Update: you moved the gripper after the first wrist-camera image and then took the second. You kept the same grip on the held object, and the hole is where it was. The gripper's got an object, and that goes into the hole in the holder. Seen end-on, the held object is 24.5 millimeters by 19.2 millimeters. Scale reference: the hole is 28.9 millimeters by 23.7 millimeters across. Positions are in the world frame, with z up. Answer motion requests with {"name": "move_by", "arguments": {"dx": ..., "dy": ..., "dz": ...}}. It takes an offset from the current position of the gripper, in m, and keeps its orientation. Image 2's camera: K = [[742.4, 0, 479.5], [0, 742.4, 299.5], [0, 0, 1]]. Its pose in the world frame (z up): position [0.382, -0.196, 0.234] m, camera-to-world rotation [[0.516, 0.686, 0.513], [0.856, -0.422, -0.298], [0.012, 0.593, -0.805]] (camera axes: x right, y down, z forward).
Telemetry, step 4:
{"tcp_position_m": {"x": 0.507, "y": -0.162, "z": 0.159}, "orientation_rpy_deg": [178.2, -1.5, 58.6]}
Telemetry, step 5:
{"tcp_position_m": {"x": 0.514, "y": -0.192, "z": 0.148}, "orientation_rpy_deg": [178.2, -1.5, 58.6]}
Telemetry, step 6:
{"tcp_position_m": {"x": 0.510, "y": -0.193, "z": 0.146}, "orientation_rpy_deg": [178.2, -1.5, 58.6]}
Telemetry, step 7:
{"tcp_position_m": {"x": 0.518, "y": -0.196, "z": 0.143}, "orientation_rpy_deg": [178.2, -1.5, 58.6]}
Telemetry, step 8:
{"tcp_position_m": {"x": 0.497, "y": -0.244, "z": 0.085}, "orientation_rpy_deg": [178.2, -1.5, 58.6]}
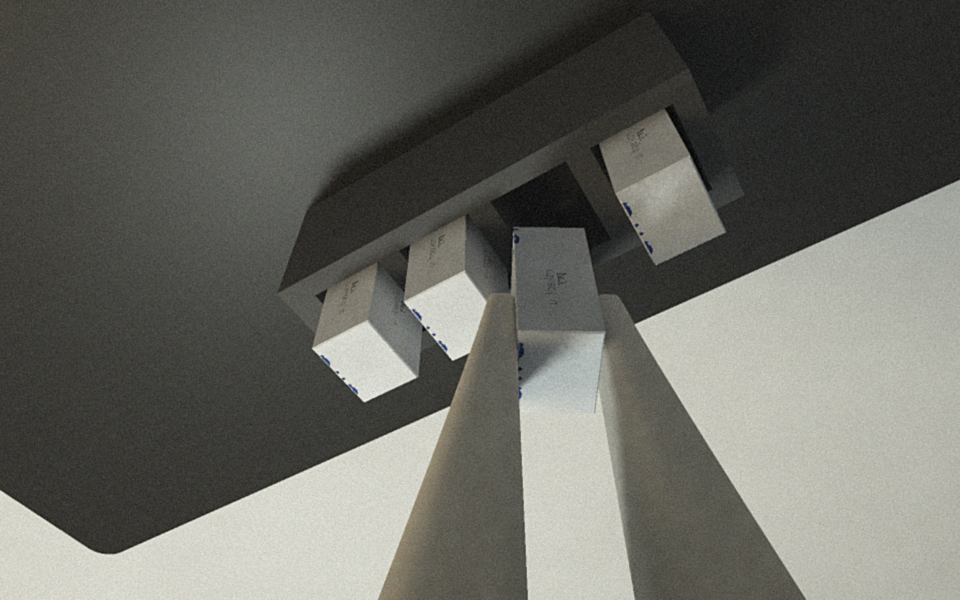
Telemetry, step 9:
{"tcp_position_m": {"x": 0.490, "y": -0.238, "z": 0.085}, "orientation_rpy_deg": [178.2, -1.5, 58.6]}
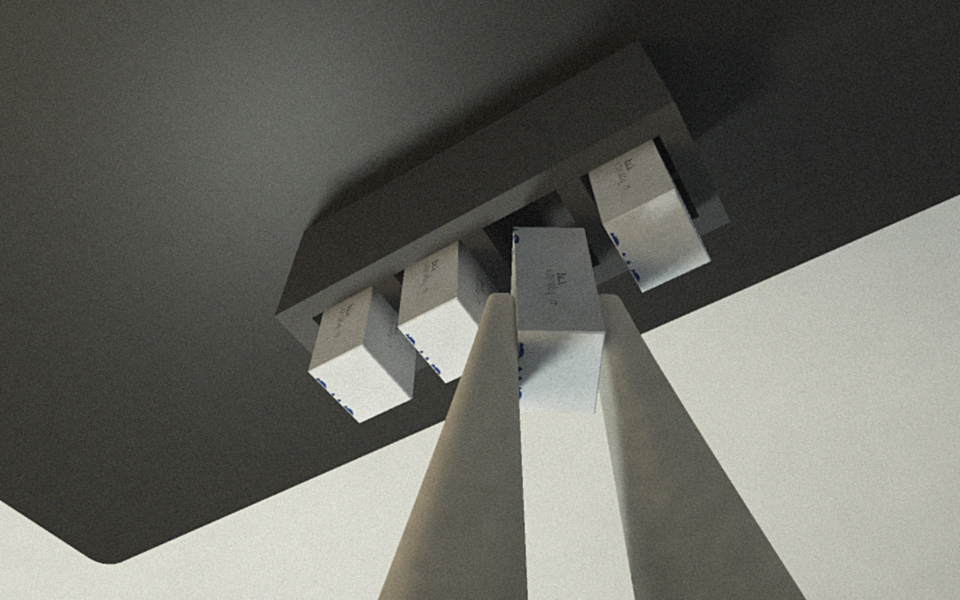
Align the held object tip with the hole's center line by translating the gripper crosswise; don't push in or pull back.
{"name": "move_by", "arguments": {"dx": -0.001, "dy": 0.000, "dz": 0.000}}

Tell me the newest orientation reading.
[178.2, -1.5, 58.6]
